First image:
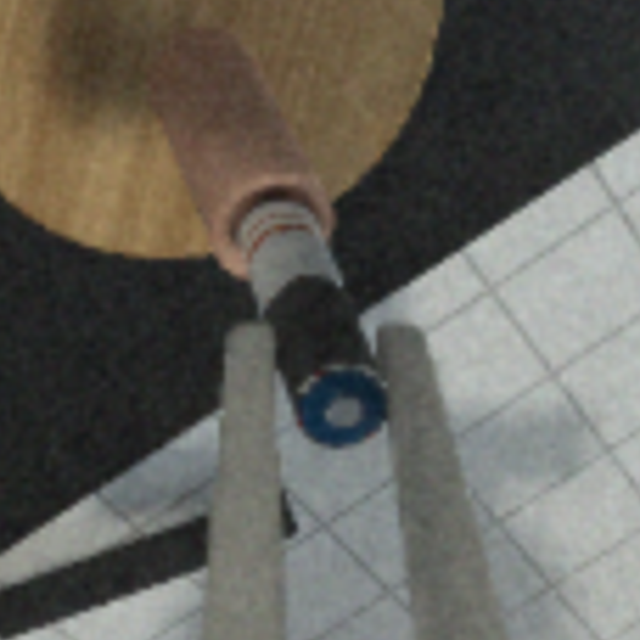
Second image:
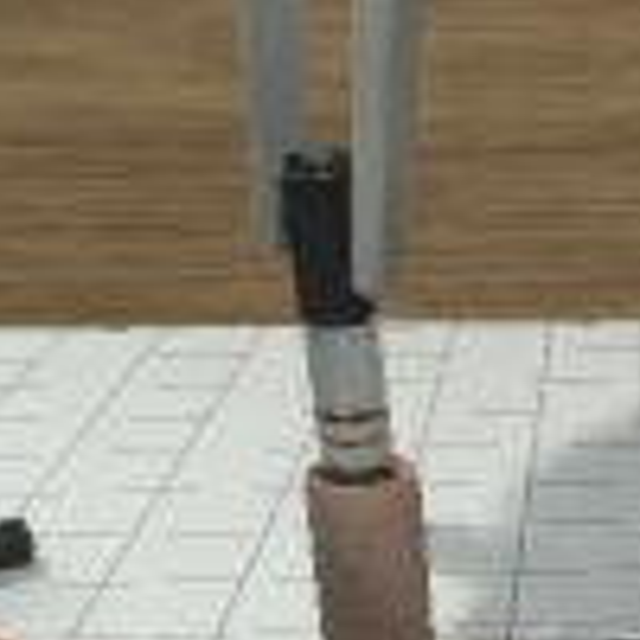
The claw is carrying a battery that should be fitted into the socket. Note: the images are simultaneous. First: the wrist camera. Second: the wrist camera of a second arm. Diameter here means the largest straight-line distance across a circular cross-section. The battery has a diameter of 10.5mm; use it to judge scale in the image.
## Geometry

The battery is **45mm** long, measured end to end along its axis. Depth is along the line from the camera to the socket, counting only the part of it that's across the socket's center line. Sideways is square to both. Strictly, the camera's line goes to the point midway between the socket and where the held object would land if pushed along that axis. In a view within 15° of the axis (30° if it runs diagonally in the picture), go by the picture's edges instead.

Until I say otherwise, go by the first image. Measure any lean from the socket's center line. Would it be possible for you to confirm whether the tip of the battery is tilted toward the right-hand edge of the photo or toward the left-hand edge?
It is tilted toward the right-hand edge.
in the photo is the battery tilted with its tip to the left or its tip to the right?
right
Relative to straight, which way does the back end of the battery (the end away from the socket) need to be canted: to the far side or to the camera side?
Far side
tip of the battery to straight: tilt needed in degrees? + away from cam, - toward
-10°
